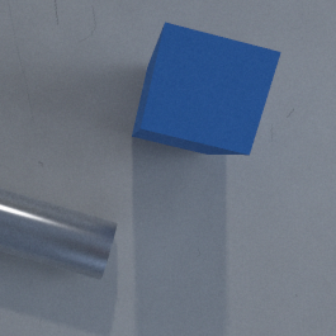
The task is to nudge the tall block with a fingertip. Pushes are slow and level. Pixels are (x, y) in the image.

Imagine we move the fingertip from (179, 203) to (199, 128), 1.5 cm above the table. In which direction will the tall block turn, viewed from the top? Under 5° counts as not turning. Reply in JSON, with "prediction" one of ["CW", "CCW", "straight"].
{"prediction": "CCW"}
